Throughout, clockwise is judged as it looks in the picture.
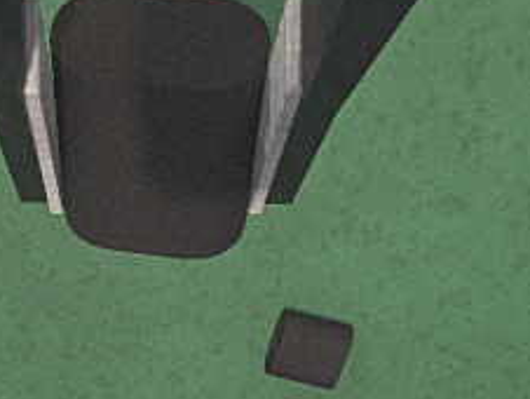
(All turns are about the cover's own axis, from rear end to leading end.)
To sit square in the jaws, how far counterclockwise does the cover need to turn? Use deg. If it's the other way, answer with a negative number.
10
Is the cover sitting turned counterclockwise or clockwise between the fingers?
clockwise
